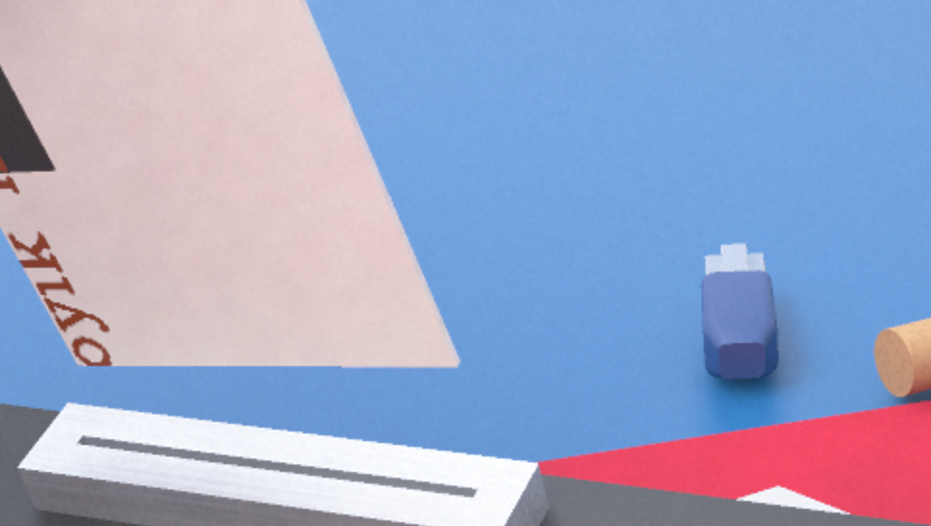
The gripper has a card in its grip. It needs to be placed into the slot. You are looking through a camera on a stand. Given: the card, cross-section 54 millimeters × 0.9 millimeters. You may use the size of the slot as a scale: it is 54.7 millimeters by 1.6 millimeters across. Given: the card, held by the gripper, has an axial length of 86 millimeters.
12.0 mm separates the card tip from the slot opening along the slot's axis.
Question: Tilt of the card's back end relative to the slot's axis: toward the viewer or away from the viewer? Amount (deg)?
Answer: 4 degrees away
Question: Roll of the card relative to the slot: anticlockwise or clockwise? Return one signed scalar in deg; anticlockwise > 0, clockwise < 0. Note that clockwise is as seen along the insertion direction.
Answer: 0
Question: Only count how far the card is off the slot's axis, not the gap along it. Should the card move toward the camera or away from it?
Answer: toward
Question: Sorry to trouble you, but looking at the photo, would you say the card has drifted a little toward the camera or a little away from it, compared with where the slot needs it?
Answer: away
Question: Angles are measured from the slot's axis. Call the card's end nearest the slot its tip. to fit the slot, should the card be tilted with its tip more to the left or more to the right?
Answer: left
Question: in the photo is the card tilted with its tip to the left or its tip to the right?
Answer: right
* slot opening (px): [270, 465]
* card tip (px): [261, 364]
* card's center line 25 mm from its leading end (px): [176, 194]
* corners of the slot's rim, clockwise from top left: [87, 436], [472, 488], [467, 497], [81, 444]
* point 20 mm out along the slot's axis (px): [226, 336]
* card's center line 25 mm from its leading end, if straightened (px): [203, 192]
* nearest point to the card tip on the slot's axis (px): [244, 389]
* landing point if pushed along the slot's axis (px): [287, 440]
